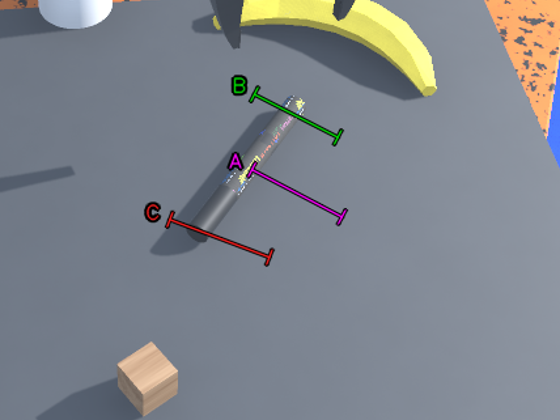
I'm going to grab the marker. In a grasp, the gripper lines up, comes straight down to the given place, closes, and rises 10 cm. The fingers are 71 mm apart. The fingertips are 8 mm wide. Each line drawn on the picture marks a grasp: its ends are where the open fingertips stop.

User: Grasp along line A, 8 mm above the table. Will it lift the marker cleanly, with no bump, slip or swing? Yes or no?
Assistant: No
